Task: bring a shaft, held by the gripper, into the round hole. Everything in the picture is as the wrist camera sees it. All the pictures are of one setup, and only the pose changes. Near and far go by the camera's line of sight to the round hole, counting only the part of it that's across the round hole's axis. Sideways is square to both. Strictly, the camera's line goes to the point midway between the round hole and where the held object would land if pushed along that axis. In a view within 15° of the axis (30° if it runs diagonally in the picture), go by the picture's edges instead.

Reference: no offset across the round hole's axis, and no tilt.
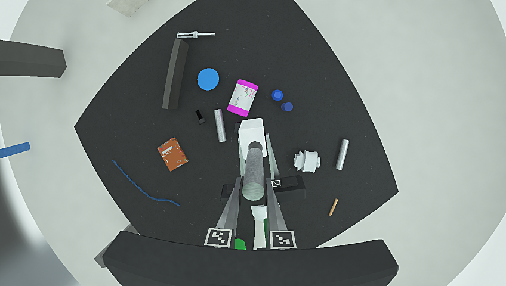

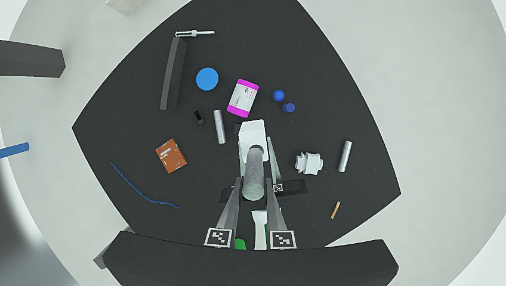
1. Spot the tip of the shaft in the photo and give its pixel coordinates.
(254, 154)
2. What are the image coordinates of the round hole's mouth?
(256, 151)
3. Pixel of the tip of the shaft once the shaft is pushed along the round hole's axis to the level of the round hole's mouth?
(255, 152)

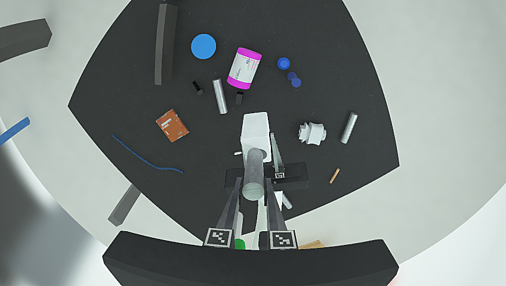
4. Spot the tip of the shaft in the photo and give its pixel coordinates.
(254, 154)
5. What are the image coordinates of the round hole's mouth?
(259, 154)
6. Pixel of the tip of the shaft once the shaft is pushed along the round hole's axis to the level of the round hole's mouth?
(255, 152)

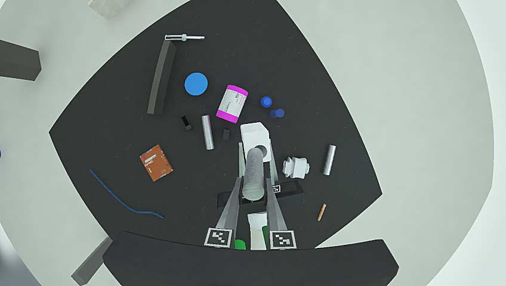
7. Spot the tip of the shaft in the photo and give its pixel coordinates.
(254, 154)
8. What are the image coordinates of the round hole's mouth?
(259, 152)
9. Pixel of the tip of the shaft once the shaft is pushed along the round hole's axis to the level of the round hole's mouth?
(253, 151)

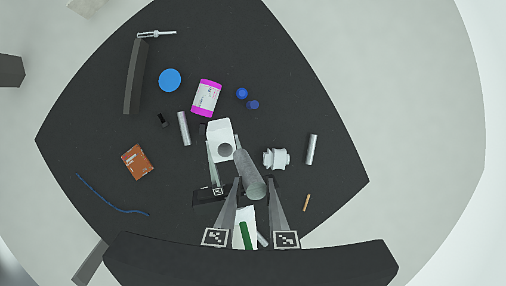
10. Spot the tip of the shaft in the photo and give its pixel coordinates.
(240, 155)
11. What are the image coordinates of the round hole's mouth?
(225, 150)
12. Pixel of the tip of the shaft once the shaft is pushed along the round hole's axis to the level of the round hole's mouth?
(239, 152)
